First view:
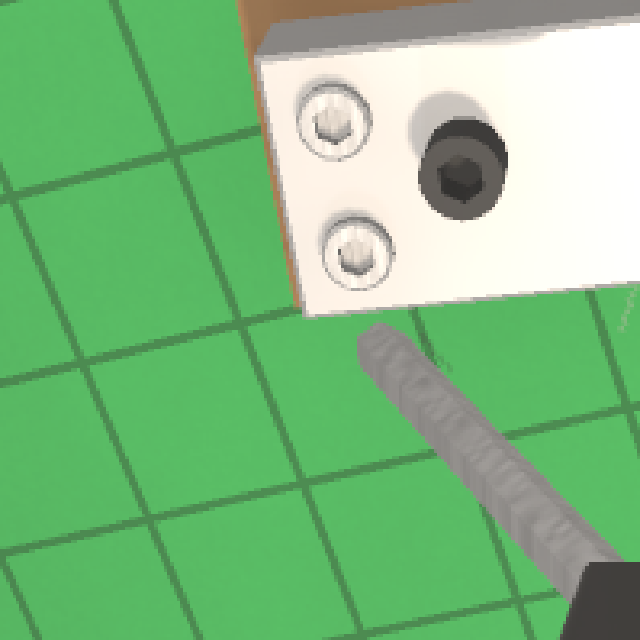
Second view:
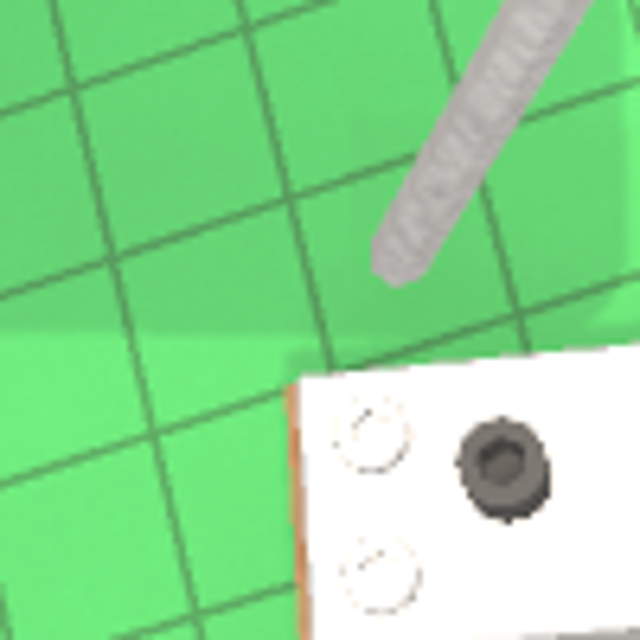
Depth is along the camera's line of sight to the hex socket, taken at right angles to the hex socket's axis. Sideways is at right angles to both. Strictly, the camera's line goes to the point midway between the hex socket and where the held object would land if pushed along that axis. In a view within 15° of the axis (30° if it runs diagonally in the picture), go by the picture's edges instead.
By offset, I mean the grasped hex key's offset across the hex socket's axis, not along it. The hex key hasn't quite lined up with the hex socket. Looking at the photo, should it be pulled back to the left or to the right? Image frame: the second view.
It should be pulled back to the right.

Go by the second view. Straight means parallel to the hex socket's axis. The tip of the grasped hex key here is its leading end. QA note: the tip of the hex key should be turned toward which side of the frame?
Right

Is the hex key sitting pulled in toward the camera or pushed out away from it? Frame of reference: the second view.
Pushed out away from the camera, 2.0 mm.
